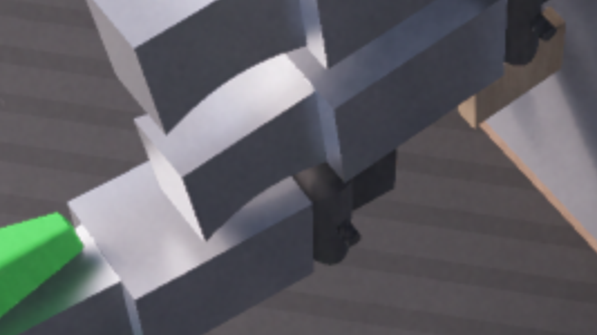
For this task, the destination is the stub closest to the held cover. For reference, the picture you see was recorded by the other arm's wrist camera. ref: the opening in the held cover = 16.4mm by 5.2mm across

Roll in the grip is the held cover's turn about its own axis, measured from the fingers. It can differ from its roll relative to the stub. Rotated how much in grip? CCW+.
-14°
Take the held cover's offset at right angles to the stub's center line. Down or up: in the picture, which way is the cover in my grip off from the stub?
up
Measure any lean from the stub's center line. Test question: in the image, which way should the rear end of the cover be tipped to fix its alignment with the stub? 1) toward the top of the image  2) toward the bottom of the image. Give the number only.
2
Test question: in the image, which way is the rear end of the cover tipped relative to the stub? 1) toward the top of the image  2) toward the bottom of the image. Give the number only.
1
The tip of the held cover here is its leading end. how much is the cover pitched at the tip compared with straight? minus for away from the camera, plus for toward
-5°
